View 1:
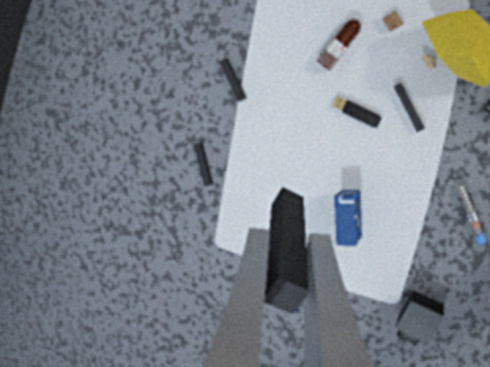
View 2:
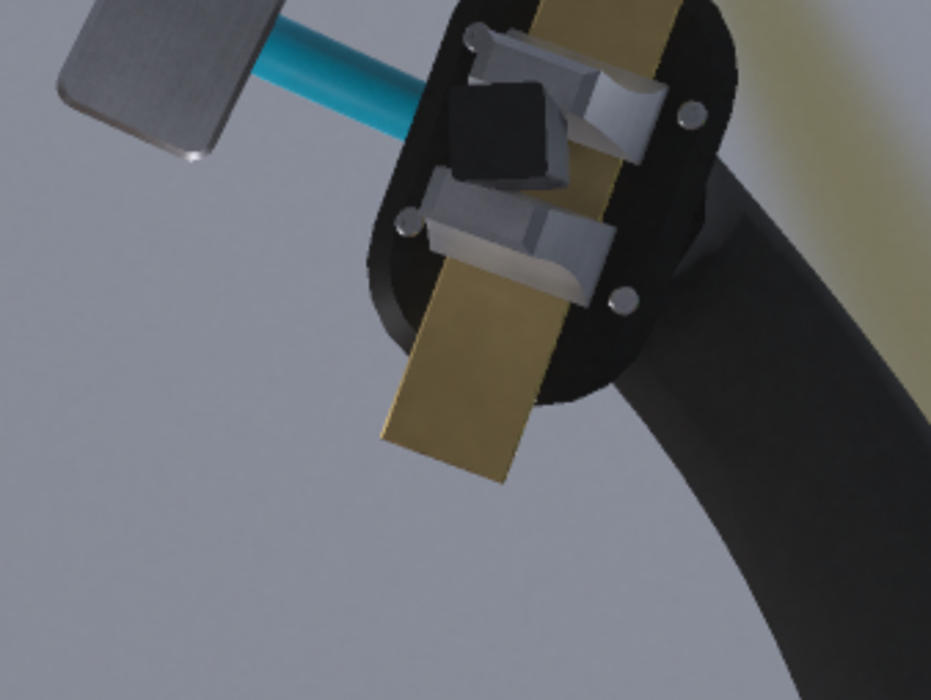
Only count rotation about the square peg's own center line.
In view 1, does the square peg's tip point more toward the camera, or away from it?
away
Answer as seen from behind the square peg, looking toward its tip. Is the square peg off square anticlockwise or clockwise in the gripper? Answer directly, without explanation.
clockwise
